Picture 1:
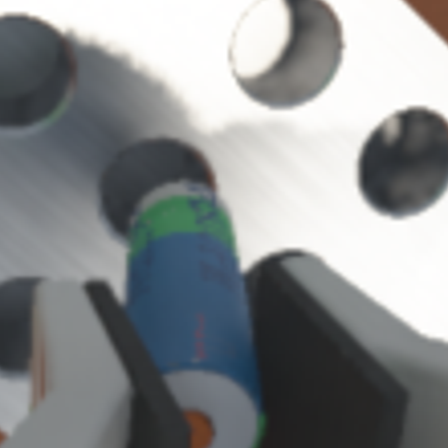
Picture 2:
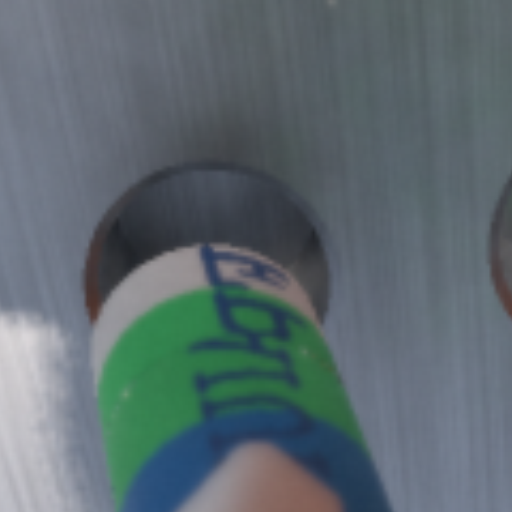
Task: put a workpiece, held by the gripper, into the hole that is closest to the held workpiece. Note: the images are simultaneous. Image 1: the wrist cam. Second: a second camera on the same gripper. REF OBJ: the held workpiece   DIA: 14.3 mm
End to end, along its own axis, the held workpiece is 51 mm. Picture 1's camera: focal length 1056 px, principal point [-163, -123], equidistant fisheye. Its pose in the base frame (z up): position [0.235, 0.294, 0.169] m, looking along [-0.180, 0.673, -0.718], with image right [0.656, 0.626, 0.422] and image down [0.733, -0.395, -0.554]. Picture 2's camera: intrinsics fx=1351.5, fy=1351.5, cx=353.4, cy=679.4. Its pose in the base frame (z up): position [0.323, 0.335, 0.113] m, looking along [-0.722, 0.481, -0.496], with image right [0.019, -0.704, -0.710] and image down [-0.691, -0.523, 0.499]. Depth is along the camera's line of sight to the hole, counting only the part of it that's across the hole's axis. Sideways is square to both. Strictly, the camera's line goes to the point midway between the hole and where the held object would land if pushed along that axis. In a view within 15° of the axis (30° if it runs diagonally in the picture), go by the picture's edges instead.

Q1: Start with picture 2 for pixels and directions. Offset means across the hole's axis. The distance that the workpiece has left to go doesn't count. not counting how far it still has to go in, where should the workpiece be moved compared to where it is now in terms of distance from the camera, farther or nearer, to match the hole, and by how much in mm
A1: farther, 1 mm

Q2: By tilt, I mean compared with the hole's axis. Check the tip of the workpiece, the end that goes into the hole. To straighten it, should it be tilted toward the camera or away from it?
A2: Away from it

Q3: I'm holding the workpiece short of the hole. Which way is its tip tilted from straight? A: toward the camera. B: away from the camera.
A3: A

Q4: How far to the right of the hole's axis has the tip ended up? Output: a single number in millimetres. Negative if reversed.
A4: 0

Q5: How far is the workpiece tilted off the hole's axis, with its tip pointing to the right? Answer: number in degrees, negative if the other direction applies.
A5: -8.8

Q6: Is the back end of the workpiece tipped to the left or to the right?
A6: right
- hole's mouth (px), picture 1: [157, 196]
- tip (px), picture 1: [181, 230]
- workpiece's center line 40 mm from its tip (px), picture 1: [186, 376]
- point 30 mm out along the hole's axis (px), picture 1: [201, 278]
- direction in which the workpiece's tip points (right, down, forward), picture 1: [0.29, -0.06, 0.96]
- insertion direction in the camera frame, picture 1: [0.11, -0.04, 0.99]
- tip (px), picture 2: [206, 349]
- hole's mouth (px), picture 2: [215, 292]
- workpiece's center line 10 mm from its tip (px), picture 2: [231, 440]
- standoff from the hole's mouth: 12 mm
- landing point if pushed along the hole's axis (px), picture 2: [208, 274]
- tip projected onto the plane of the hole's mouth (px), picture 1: [164, 200]
